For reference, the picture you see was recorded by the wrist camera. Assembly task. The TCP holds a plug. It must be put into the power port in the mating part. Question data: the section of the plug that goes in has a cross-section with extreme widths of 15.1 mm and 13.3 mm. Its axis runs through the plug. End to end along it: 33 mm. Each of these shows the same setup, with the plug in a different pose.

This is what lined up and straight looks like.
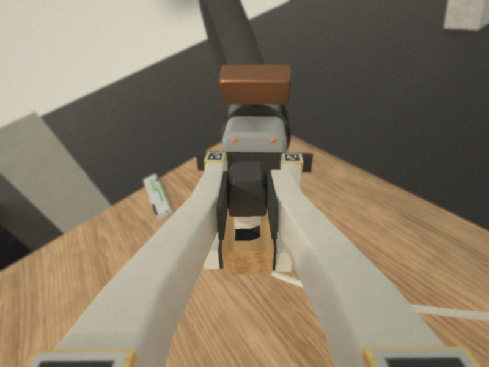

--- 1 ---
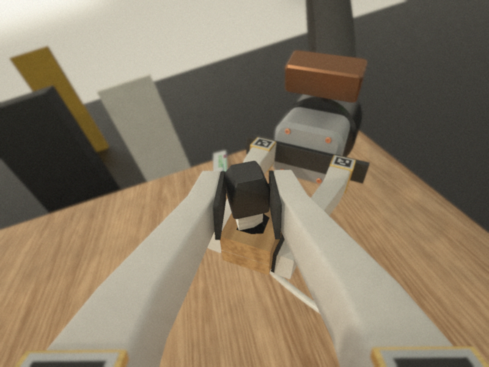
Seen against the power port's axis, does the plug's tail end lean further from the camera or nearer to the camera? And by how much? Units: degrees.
0°

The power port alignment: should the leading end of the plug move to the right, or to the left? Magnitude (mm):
right, 3 mm

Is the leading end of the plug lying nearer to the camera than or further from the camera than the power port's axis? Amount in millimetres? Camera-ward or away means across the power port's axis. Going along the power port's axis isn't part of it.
further, 3 mm

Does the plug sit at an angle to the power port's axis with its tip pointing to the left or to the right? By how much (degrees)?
0°

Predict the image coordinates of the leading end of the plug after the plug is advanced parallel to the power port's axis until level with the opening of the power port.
(247, 217)

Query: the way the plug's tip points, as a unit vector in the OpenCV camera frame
[0.02, 0.70, 0.71]

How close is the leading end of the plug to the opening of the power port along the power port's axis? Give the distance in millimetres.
1 mm

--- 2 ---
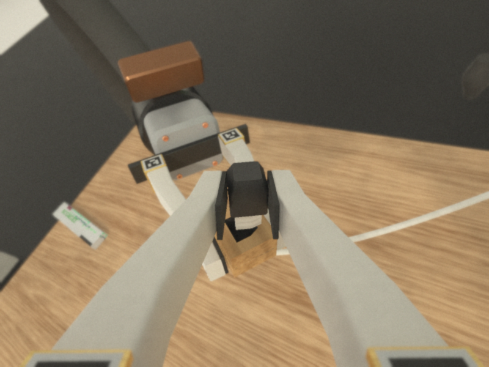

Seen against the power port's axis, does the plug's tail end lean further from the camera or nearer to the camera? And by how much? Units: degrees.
further, 7°

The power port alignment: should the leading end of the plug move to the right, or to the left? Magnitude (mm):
left, 3 mm

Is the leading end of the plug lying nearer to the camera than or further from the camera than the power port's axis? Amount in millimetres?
further, 2 mm

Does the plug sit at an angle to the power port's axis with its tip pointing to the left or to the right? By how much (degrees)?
left, 3°

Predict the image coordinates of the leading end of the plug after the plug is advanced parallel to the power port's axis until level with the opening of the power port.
(247, 221)

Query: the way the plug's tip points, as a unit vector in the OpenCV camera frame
[0.01, 0.72, 0.69]

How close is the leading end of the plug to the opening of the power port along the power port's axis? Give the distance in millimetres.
3 mm

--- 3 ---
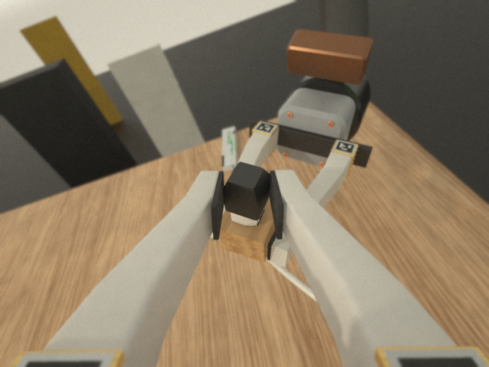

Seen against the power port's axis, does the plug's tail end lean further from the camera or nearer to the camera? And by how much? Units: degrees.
nearer, 1°

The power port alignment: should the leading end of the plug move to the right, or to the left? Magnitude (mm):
0 mm

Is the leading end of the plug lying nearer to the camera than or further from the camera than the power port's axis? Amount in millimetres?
nearer, 2 mm

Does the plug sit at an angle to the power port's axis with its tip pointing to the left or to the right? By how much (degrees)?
left, 1°

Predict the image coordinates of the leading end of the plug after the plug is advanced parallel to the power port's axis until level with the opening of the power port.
(249, 216)

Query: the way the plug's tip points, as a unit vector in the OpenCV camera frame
[0.05, 0.61, 0.79]

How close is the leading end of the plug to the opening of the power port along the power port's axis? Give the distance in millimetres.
2 mm

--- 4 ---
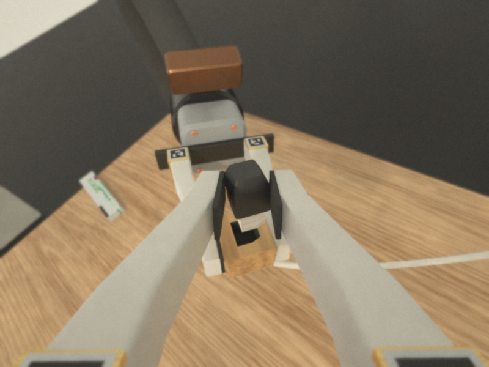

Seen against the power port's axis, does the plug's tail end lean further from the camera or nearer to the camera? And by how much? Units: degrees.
further, 9°

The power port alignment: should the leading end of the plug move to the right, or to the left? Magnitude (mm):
left, 2 mm

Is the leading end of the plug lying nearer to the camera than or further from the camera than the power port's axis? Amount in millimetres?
further, 1 mm

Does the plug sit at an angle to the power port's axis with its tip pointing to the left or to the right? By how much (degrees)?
right, 7°

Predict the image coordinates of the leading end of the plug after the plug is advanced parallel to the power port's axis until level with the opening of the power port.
(249, 230)

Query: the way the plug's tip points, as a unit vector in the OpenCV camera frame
[0.08, 0.75, 0.66]

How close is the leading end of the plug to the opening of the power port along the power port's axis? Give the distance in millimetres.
12 mm

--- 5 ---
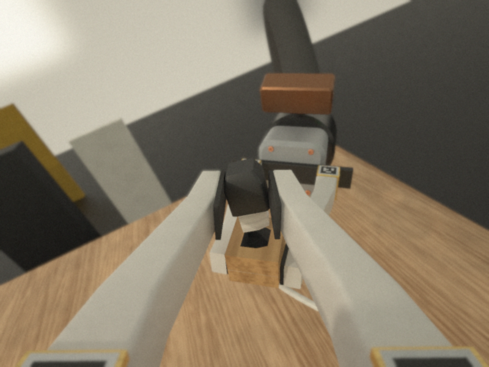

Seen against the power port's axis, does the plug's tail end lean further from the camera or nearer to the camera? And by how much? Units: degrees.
further, 9°

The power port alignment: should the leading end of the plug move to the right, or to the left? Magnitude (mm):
left, 1 mm

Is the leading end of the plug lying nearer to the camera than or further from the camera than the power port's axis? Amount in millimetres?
further, 2 mm

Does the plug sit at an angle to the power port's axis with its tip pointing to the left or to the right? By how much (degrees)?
right, 9°

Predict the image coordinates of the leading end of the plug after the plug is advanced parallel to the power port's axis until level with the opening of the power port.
(257, 232)

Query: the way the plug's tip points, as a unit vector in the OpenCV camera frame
[0.25, 0.83, 0.51]

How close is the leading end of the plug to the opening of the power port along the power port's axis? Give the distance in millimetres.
9 mm

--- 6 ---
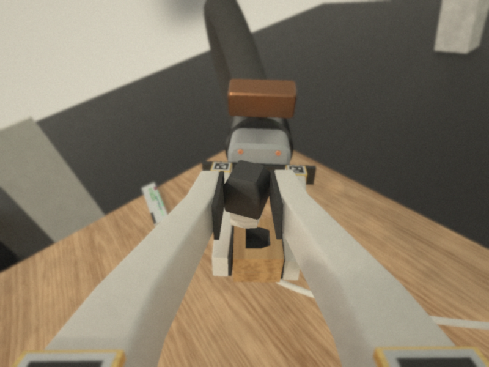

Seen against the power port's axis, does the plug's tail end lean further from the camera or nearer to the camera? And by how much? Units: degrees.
nearer, 2°

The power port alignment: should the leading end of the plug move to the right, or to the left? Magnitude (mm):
right, 6 mm

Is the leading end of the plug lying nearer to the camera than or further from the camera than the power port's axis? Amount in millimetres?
nearer, 1 mm

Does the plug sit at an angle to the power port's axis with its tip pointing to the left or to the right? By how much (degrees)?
right, 2°

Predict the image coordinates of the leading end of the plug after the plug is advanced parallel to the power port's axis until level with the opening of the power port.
(246, 237)

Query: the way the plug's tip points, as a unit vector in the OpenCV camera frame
[0.01, 0.72, 0.69]

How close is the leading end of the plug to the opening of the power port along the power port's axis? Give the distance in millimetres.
17 mm

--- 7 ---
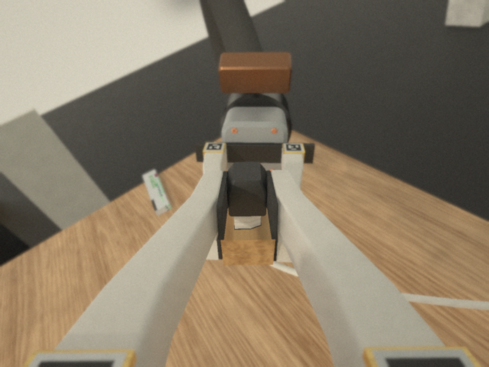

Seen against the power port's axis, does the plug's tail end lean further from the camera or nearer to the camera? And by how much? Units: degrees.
0°

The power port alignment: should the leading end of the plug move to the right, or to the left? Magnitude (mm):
0 mm

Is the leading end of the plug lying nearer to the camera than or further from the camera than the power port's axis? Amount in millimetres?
0 mm

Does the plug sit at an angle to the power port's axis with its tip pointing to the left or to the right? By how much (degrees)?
0°

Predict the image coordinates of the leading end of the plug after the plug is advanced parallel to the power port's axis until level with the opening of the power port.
(247, 217)

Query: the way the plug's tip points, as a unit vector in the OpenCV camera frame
[0.02, 0.72, 0.70]

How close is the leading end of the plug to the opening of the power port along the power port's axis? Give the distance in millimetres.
0 mm
